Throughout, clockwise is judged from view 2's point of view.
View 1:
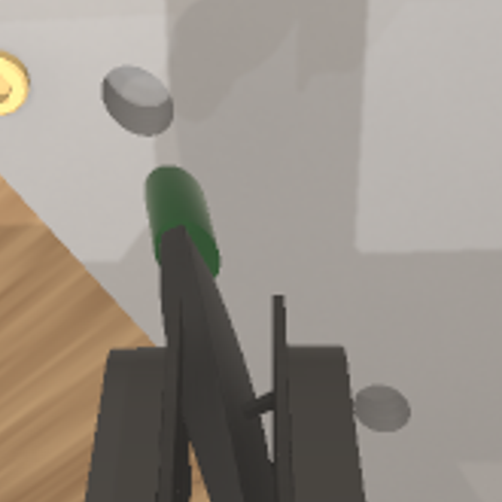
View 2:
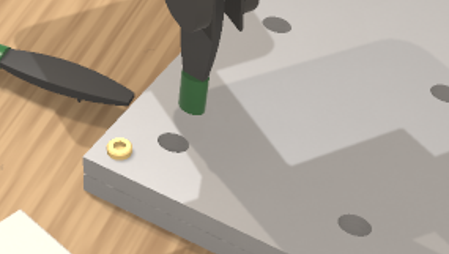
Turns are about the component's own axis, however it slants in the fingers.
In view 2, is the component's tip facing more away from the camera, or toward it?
away
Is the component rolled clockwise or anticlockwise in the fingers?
anticlockwise
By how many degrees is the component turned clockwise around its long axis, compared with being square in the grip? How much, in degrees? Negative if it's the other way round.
-23.5
